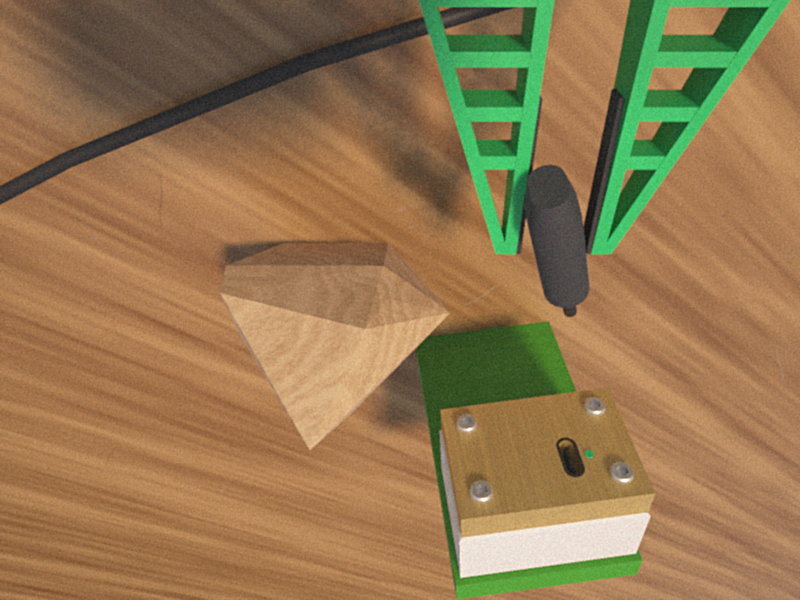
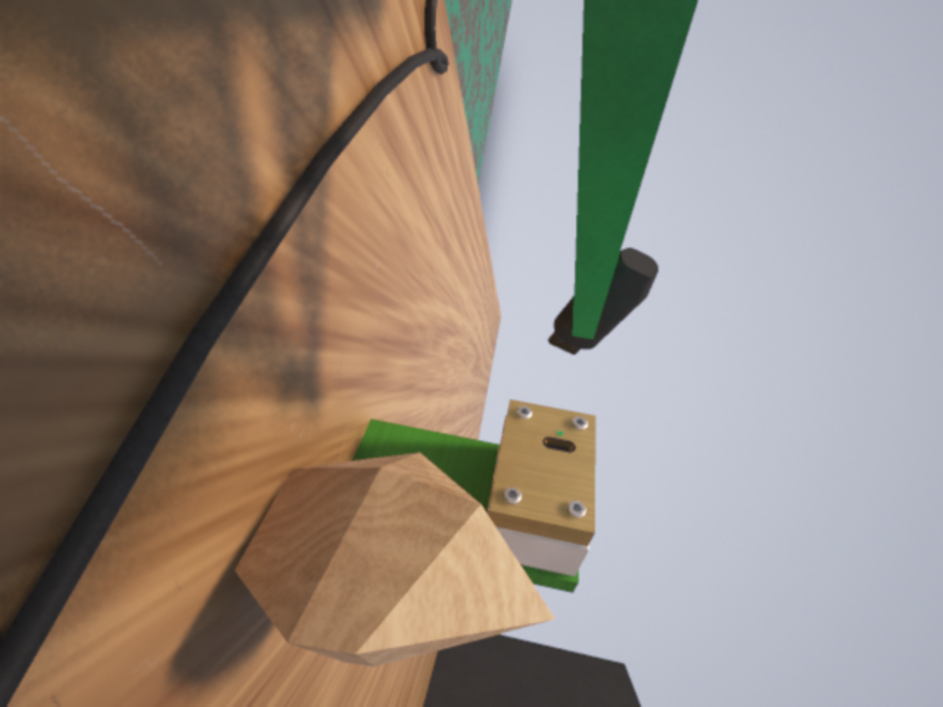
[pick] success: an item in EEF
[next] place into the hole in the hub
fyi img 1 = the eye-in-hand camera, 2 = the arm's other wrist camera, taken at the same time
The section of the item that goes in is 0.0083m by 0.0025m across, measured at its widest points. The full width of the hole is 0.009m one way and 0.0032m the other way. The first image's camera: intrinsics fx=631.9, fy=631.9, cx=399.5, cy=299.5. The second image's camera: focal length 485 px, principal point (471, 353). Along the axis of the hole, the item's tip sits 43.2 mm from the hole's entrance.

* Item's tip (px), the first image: (567, 298)
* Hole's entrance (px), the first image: (570, 456)
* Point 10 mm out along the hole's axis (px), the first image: (575, 431)
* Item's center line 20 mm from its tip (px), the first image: (557, 241)
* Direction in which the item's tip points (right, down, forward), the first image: [0.30, 0.47, 0.83]
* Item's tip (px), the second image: (562, 346)
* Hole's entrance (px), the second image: (559, 444)
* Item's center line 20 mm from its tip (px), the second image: (602, 303)
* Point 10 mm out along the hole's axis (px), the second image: (565, 425)
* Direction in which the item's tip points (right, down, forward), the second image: [-0.27, 0.45, 0.85]
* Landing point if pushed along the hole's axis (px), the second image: (534, 447)
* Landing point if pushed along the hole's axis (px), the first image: (548, 431)
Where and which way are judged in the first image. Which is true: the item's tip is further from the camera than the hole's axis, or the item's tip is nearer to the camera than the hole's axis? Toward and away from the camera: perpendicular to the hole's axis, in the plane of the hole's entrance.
Further
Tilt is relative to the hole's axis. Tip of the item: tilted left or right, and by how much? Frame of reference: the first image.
Right by 7°
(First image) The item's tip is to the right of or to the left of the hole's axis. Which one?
Left
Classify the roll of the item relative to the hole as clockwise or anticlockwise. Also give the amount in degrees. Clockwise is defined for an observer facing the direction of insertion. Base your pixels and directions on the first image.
6° clockwise
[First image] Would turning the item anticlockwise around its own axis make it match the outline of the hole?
Yes
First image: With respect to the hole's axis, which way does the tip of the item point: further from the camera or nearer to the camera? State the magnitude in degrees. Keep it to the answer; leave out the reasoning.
20° further
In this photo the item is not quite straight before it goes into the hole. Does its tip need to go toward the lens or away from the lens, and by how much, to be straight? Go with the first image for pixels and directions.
Toward the lens, 20°
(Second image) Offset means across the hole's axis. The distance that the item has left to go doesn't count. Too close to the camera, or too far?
Too close.
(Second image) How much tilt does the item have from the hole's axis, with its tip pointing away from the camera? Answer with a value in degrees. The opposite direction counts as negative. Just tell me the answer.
13
